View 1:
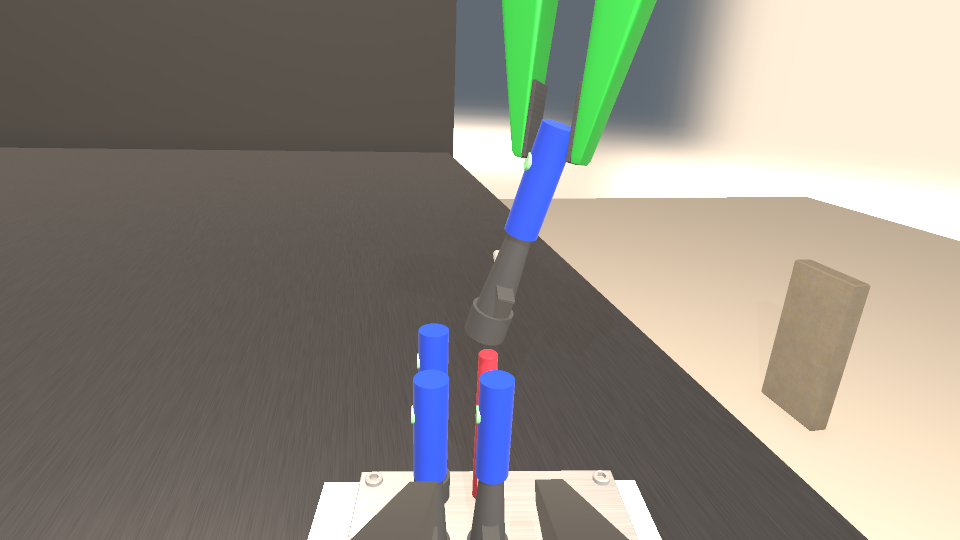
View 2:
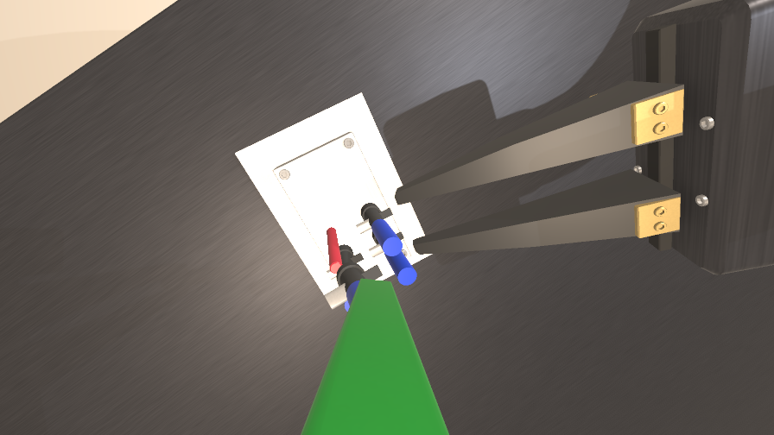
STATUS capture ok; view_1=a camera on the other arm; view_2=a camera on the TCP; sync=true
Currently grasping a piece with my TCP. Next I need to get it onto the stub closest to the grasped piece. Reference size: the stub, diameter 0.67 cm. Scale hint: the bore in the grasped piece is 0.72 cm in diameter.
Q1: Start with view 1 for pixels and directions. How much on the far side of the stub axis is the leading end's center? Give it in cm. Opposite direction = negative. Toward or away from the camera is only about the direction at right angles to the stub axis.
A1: -0.6
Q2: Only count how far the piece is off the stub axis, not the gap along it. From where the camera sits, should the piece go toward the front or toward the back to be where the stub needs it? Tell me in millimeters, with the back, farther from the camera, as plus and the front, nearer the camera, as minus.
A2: +6 mm
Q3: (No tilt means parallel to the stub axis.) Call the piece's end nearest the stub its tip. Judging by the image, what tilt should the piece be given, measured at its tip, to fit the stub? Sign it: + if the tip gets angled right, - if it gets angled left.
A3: 15°
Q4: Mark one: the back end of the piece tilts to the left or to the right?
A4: right
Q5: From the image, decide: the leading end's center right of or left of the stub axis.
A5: left
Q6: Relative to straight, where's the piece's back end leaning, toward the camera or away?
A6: It's leaning toward the camera.
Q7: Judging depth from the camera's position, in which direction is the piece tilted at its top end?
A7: Toward the camera's position
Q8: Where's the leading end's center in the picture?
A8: (484, 333)
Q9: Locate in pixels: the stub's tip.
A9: (488, 352)
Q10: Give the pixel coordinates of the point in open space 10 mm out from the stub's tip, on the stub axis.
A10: (489, 326)
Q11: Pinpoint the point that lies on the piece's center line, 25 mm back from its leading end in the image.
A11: (508, 267)
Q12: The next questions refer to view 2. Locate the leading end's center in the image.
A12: (350, 275)
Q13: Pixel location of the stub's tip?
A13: (336, 268)
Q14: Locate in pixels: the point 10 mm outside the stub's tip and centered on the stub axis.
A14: (337, 277)
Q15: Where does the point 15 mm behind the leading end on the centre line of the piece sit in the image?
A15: (353, 282)
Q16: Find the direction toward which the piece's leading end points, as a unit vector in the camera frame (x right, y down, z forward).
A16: [-0.22, 0.01, 0.98]
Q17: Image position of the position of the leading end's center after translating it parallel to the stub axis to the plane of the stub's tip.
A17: (348, 266)
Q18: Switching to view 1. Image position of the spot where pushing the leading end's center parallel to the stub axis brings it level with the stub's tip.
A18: (482, 361)
